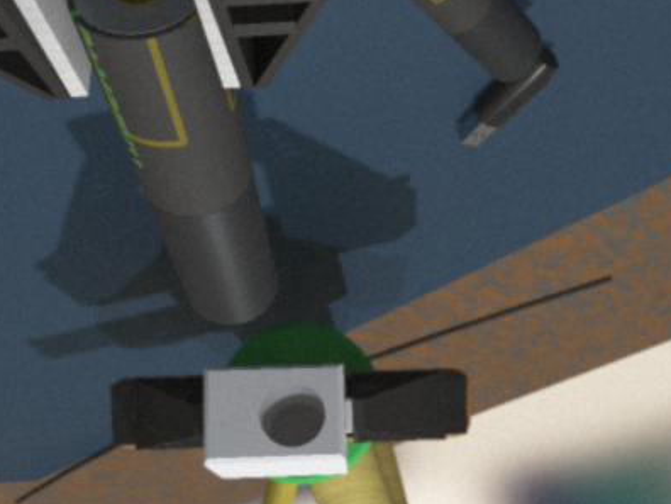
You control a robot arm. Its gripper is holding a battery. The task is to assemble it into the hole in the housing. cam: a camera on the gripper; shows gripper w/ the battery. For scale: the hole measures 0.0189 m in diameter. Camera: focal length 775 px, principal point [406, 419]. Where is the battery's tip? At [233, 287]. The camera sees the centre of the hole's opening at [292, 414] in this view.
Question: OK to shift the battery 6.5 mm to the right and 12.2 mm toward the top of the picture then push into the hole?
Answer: No. That move goes the wrong way. Tilt the battery's tail end 2° to the right and 15° toward the bottom of the picture, pivoting on its tip. Move the battery 6.5 mm to the right and 12.2 mm toward the bottom of the picture. Then guide it straight in.
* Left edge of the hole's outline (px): [259, 414]
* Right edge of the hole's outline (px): [325, 415]
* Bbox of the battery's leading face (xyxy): [187, 251, 277, 325]
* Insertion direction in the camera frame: [-0.06, 0.19, 0.98]
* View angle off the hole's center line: 12°
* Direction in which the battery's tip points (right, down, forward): [-0.01, 0.43, 0.90]

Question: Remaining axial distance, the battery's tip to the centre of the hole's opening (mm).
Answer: Hard to tell from nearly end-on: about 60 to 84 mm. A look from the side would settle it.
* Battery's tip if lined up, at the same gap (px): [263, 345]
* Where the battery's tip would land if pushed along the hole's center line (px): [271, 373]
